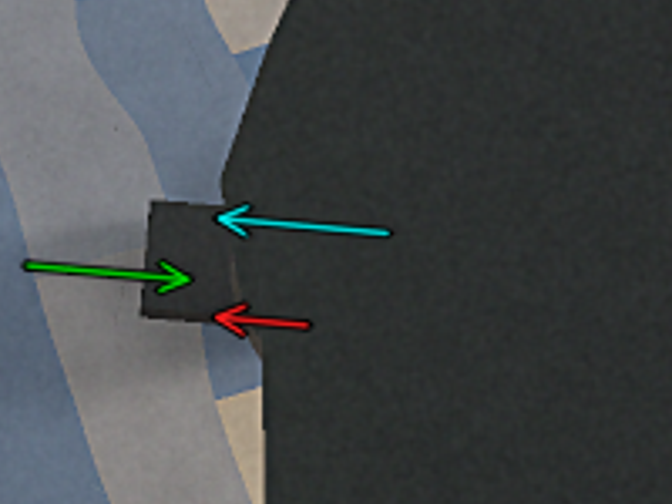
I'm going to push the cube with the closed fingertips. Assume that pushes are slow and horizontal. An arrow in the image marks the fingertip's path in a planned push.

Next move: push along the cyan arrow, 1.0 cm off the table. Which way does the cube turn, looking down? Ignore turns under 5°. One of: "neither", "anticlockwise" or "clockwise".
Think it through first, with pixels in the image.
The push goes from (388, 233) to (219, 218).
In the image, it goes mostly left.
The center of mass is at (197, 265).
The push's line passes above the center of mass.
Pushing left, above the center of mass, turns it counterclockwise.
Answer: anticlockwise
